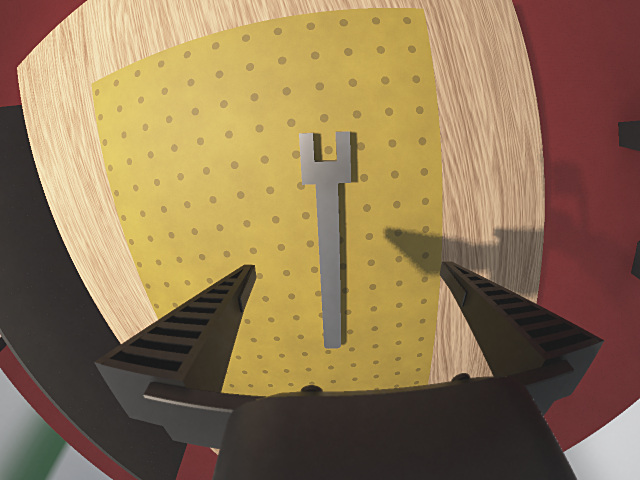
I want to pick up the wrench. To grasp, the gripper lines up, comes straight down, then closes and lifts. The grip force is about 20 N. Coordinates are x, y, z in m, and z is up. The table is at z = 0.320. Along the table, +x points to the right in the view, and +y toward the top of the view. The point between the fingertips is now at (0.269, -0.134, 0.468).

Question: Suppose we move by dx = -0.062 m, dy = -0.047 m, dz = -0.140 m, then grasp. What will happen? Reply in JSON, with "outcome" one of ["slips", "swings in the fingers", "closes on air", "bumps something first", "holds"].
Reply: {"outcome": "bumps something first"}

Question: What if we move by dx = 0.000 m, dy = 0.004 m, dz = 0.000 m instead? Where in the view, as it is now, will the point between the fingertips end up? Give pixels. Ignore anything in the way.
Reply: (351, 263)

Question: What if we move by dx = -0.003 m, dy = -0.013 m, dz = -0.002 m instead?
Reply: (342, 289)

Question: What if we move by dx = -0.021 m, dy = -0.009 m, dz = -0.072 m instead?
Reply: (313, 235)

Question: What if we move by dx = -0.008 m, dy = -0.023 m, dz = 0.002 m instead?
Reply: (333, 310)

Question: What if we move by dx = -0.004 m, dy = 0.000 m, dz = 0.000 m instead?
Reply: (342, 270)

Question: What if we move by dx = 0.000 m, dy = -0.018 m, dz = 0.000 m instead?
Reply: (349, 299)

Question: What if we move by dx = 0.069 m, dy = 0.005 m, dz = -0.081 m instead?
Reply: (426, 216)

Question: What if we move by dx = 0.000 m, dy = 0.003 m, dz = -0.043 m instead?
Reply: (344, 235)
